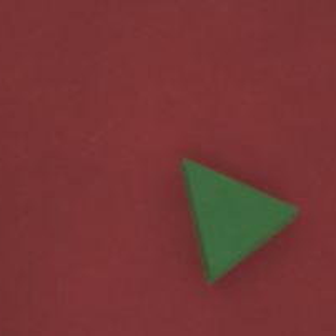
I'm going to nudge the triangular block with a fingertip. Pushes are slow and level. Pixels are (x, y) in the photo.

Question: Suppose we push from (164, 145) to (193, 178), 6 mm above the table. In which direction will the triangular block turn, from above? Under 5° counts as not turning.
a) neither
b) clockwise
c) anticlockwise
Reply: a
